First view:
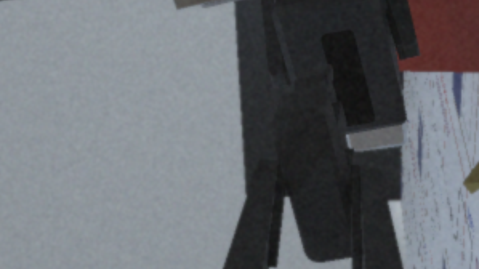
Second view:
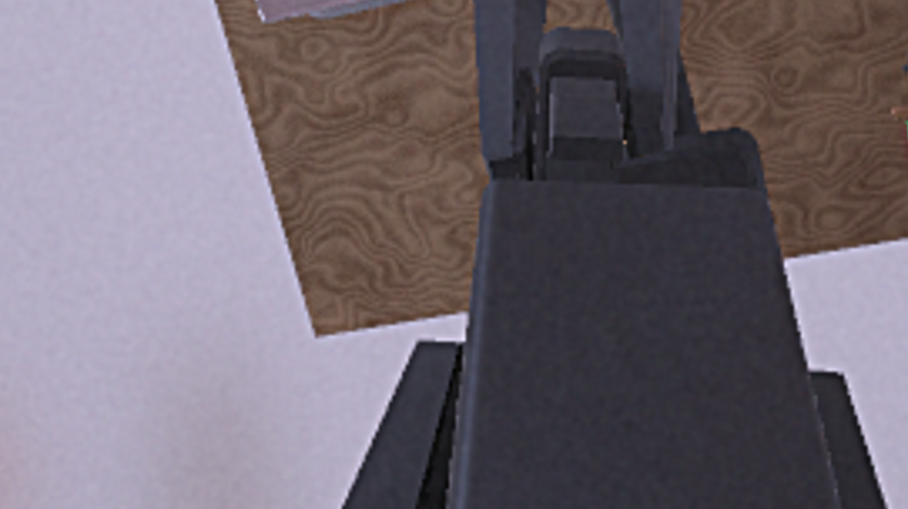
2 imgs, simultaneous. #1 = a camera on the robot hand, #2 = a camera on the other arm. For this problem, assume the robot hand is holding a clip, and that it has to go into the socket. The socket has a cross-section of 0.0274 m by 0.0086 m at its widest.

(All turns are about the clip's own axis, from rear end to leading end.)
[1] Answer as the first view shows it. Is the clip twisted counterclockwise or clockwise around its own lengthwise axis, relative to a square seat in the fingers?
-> counterclockwise
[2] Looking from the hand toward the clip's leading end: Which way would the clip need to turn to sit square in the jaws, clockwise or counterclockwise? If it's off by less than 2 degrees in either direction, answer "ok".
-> clockwise
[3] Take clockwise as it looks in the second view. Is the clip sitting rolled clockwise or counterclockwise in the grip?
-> clockwise
